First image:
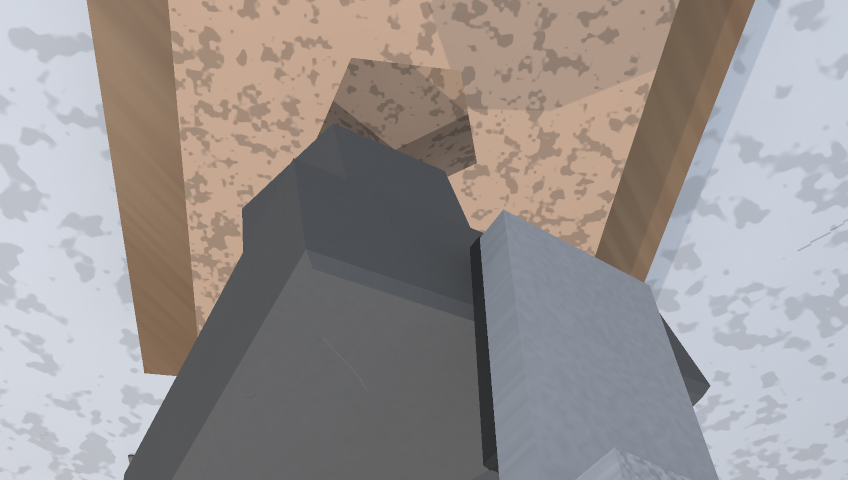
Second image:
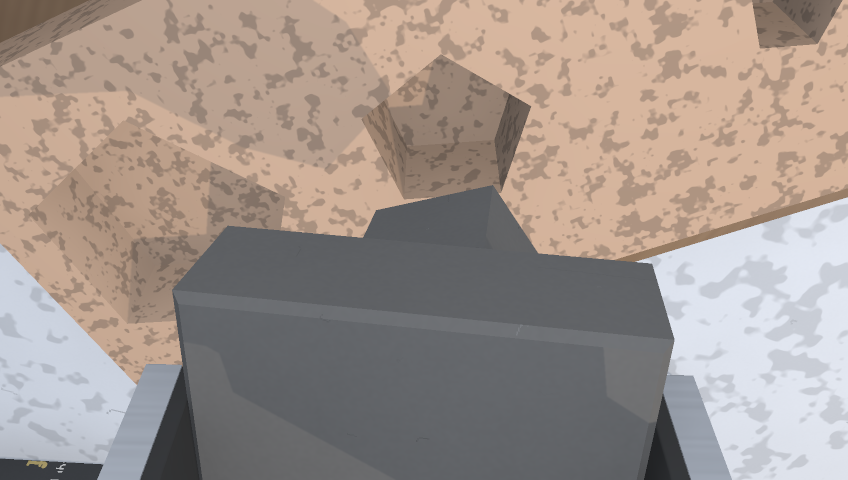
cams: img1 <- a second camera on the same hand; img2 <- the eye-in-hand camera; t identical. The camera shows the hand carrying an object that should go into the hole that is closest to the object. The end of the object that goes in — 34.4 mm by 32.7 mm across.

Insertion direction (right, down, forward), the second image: [0.01, -0.60, 0.80]
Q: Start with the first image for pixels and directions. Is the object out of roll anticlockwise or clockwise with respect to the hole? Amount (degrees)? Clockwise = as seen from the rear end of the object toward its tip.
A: Clockwise, 24 degrees
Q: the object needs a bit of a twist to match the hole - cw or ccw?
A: ccw
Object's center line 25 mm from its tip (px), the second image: (439, 349)
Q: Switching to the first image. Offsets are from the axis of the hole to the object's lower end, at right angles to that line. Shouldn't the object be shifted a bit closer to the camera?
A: No
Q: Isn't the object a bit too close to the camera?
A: Yes
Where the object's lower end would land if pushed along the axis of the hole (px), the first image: (365, 118)
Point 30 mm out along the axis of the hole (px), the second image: (449, 218)
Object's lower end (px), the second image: (455, 270)
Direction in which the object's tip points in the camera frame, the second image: [0.13, -0.44, 0.89]
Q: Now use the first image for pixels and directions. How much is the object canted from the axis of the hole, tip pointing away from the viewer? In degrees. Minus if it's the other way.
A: 3
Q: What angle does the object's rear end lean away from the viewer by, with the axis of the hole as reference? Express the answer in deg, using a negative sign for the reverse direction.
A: -3
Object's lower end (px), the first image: (349, 216)
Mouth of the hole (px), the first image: (398, 130)
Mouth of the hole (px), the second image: (447, 137)
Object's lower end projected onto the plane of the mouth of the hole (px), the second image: (451, 167)
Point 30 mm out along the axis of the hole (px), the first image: (392, 211)
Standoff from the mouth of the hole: 36 mm
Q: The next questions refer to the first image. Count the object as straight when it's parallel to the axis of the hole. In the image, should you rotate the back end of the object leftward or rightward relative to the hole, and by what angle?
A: Leftward, 12°
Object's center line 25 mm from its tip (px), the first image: (371, 311)
